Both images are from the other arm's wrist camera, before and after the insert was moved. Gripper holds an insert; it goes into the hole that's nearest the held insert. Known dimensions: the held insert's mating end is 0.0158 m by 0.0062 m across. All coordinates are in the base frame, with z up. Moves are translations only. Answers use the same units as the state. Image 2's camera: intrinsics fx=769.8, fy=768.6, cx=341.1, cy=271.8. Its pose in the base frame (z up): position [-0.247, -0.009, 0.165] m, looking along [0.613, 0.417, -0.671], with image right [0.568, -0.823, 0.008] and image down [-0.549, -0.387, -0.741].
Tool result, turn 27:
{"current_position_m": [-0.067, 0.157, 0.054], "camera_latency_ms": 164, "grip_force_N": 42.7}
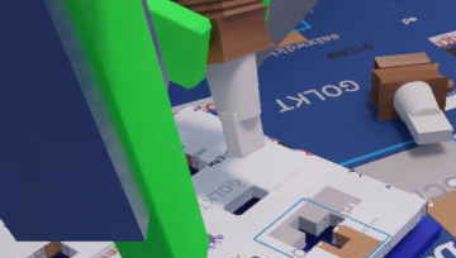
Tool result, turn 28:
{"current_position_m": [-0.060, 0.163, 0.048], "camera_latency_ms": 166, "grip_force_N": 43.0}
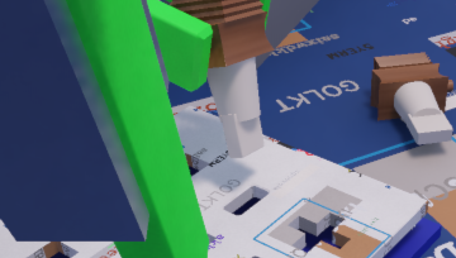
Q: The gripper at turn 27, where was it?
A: [-0.067, 0.157, 0.054]
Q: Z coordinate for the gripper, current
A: 0.048
